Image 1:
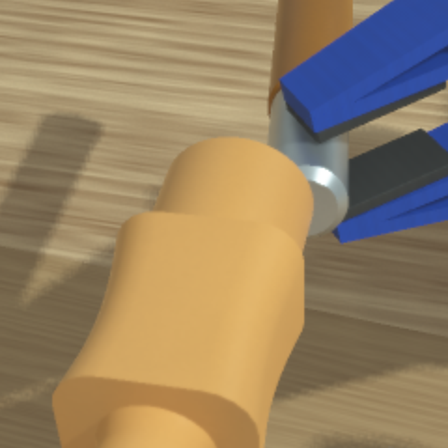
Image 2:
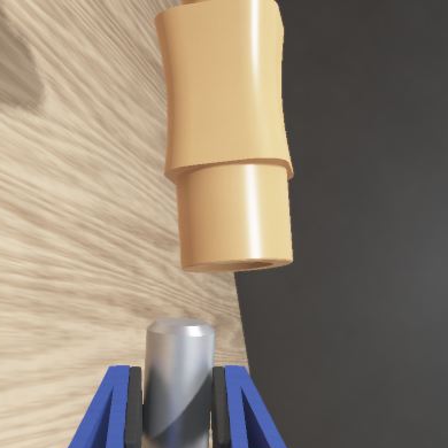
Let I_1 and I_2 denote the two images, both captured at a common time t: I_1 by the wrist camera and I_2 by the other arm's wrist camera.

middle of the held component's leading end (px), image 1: (238, 196)
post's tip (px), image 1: (304, 208)
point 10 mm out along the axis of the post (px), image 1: (302, 243)
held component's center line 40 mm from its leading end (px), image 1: (174, 394)
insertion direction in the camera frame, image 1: [0.15, -0.66, 0.74]
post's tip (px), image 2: (181, 321)
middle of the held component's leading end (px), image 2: (236, 266)
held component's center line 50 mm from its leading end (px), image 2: (220, 22)
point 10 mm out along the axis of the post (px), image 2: (184, 270)
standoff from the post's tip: 10.8 mm
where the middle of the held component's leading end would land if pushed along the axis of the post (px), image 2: (233, 319)
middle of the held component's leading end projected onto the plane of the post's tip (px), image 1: (243, 160)

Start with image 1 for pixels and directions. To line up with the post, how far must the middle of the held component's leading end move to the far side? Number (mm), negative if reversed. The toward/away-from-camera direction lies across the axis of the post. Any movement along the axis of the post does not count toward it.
8.0

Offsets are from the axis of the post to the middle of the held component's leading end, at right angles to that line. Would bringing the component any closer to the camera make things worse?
Yes

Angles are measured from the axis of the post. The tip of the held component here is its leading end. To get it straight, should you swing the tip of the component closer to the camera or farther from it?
farther

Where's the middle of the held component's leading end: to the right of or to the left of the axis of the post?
left

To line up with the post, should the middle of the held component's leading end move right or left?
right
